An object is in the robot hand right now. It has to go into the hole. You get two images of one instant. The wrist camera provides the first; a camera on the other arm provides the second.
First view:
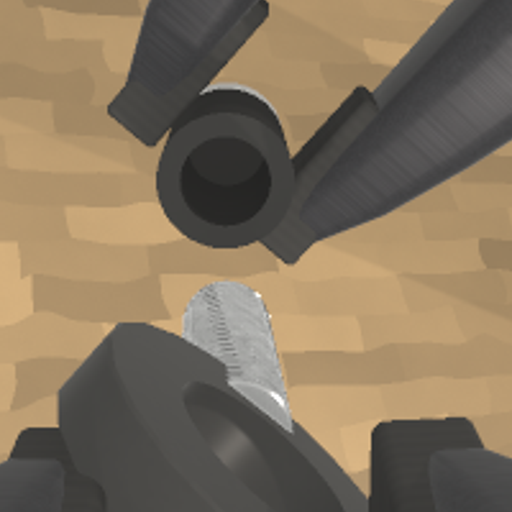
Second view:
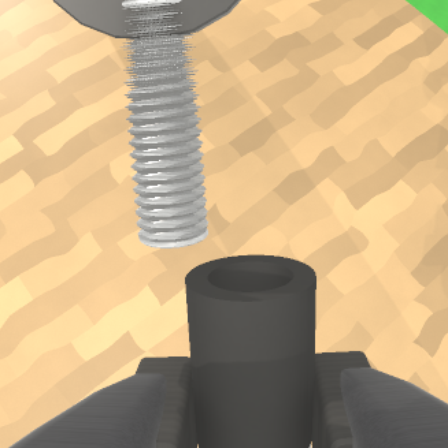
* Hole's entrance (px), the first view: (225, 181)
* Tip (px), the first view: (225, 320)
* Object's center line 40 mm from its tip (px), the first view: (240, 473)
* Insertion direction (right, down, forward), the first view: [0.04, -0.21, 0.98]
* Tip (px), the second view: (173, 237)
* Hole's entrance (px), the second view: (250, 275)
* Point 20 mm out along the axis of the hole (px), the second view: (244, 105)
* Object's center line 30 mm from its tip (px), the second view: (156, 16)
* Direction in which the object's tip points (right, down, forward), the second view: [0.06, 0.95, 0.30]
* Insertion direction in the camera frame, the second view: [0.05, 0.97, 0.26]
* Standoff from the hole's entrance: 1.6 mm
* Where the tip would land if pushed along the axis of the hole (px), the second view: (174, 247)
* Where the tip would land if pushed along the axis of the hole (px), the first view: (226, 316)

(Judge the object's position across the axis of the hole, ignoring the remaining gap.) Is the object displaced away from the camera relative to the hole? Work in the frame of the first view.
Yes

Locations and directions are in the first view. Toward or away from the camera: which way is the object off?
Away from the camera

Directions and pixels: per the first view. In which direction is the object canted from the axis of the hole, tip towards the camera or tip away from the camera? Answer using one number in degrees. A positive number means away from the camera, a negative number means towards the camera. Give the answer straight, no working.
+1

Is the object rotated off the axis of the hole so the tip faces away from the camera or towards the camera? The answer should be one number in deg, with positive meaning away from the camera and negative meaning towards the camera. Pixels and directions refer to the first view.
+1

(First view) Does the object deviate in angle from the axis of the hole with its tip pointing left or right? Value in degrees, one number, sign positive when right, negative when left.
-2

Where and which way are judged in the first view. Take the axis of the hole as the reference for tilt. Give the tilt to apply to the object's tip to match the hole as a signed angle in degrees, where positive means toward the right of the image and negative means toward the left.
+2°

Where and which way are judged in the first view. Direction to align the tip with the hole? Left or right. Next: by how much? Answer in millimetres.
Left, 0.5 mm

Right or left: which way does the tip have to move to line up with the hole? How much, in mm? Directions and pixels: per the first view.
Left, 0.5 mm
